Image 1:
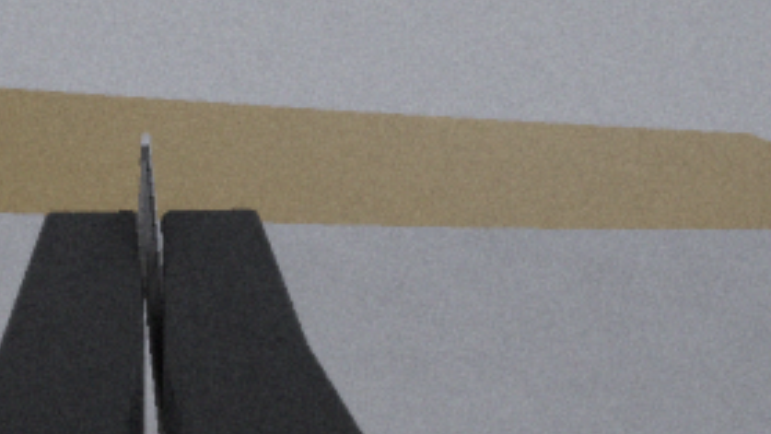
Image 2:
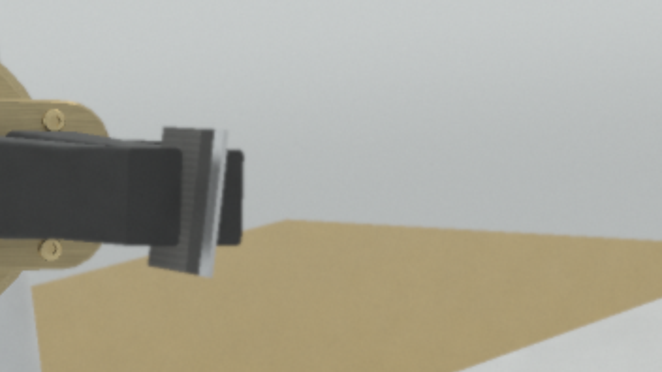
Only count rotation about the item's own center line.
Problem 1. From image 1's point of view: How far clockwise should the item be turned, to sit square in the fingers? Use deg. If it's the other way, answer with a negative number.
4.7
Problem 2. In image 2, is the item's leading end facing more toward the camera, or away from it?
Toward
